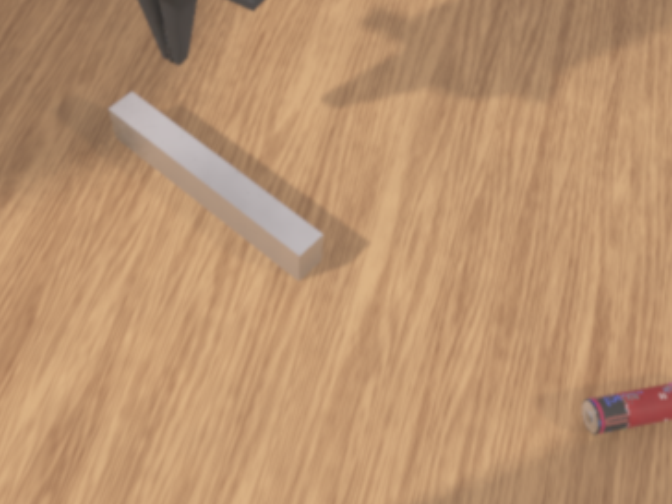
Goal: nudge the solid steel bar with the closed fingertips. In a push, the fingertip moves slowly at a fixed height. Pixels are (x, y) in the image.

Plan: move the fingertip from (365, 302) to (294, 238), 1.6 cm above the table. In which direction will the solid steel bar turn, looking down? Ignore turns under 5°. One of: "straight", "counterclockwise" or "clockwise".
straight
